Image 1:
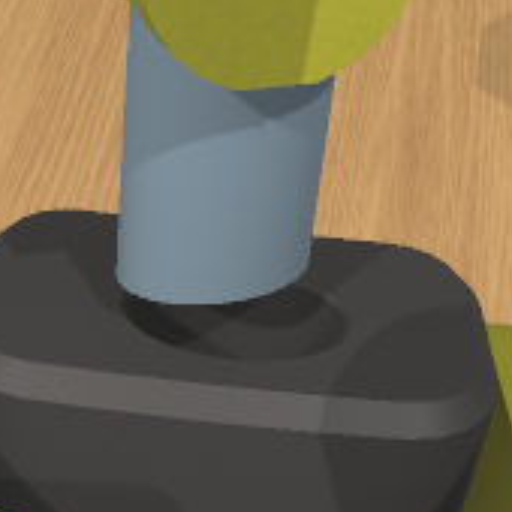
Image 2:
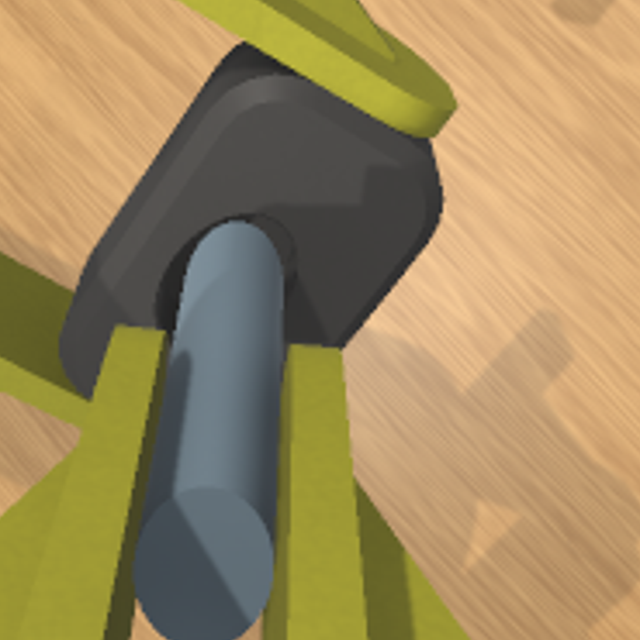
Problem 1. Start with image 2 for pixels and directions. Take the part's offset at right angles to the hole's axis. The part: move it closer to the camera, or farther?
Farther

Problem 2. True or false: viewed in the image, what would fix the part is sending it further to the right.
False

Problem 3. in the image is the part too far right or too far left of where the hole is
too far right

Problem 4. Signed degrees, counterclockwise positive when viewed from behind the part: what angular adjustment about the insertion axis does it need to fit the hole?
-27.2
